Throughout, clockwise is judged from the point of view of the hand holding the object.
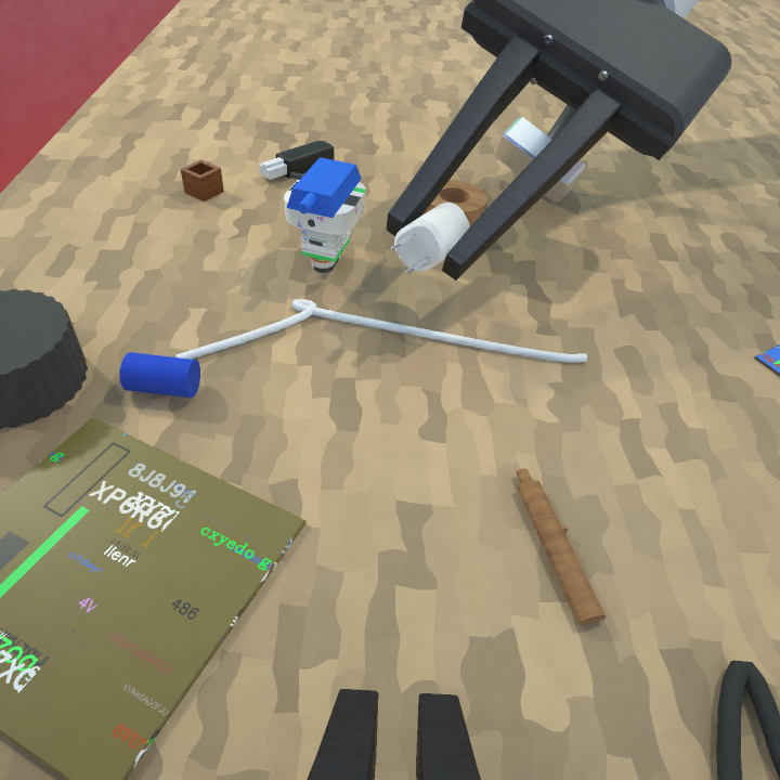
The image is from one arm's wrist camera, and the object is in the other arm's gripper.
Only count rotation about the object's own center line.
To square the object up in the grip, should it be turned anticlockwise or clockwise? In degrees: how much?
Clockwise, 28°
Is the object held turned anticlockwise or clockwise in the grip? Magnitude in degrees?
Anticlockwise, 28°
